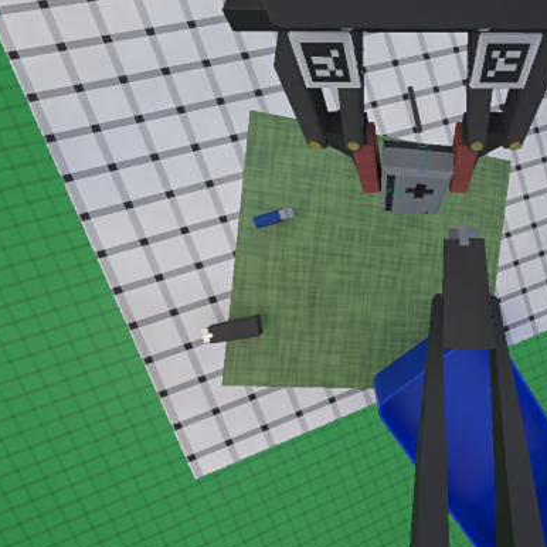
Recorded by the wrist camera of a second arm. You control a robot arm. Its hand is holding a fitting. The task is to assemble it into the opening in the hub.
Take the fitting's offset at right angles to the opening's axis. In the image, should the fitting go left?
Yes

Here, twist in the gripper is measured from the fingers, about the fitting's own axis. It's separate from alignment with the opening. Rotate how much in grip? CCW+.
-10°

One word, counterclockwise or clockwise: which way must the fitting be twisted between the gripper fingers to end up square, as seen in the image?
clockwise

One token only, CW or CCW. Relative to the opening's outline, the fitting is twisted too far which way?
CCW

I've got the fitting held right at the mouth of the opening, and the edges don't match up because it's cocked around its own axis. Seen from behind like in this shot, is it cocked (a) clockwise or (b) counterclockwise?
b

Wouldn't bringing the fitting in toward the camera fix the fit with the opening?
No

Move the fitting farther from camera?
Yes

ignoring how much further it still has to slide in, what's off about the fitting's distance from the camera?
it's too close
